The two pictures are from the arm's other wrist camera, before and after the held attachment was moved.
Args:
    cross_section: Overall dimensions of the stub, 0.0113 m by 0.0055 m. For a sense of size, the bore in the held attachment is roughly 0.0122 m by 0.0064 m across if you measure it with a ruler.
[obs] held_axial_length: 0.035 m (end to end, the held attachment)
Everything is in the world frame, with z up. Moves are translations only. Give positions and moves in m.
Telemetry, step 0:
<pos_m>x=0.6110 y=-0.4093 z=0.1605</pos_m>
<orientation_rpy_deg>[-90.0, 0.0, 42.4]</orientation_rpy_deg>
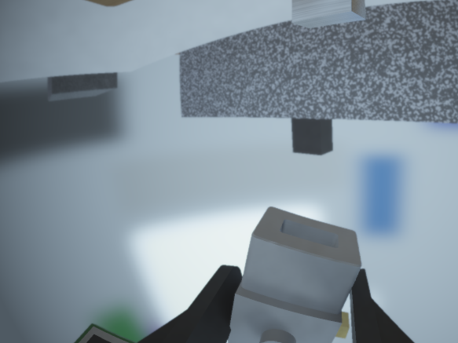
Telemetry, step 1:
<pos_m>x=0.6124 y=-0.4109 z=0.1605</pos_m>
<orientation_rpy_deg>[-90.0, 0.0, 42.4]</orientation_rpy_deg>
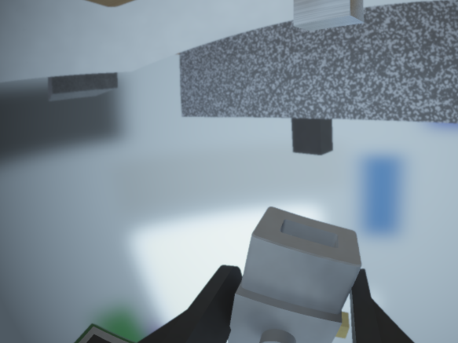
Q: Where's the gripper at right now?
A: x=0.6124 y=-0.4109 z=0.1605
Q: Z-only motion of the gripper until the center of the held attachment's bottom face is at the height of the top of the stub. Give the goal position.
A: x=0.6124 y=-0.4109 z=0.1200
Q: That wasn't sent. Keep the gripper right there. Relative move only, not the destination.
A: x=0.0000 y=0.0000 z=0.0000
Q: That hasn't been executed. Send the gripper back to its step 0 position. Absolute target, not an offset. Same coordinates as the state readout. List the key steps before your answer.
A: Now at x=0.6124 y=-0.4109 z=0.1605
Move by x=-0.0014 y=0.0016 z=0.0000
x: 0.6124 - 0.0014 = 0.6110
y: -0.4109 + 0.0016 = -0.4093
z: 0.1605 + 0.0000 = 0.1605
=> x=0.6110 y=-0.4093 z=0.1605
